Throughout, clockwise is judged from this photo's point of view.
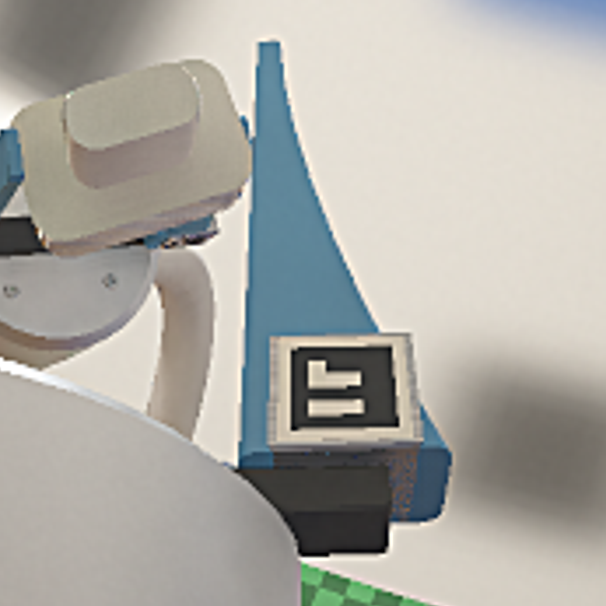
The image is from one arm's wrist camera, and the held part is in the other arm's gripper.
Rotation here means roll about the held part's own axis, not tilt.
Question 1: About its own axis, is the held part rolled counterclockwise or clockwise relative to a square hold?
Counterclockwise
